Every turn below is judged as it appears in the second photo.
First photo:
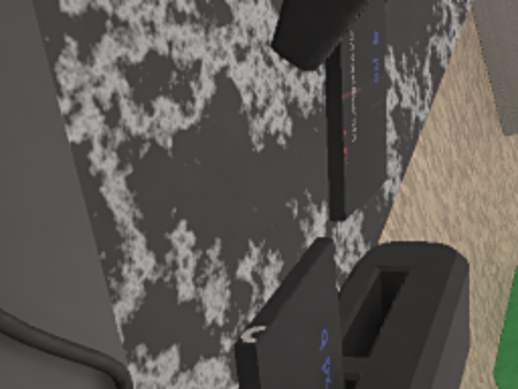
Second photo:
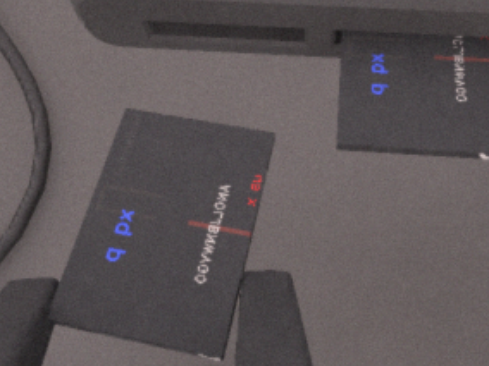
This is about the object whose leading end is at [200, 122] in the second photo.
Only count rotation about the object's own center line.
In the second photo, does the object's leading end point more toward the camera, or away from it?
away
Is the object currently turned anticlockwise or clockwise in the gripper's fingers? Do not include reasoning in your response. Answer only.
anticlockwise
